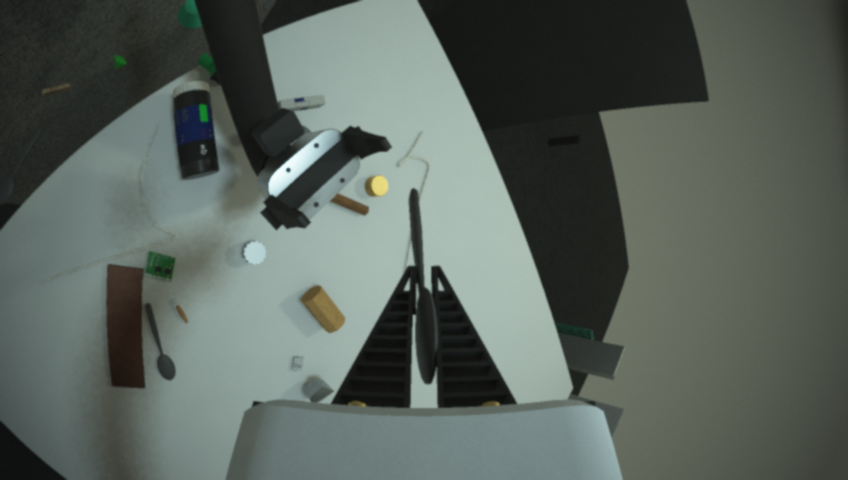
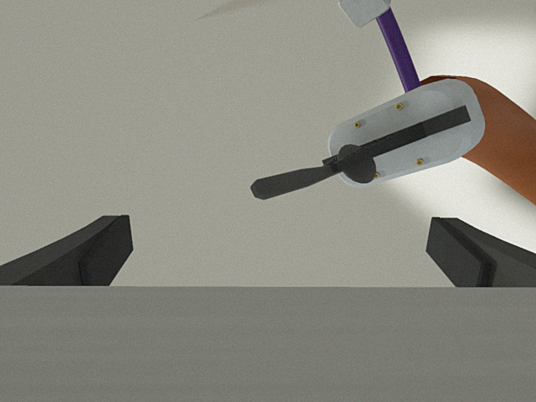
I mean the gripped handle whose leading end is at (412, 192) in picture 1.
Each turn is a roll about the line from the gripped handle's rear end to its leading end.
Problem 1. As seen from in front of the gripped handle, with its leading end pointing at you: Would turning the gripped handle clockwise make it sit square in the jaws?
Yes
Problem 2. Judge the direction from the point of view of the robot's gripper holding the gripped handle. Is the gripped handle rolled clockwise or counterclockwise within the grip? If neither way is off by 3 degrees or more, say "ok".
Clockwise
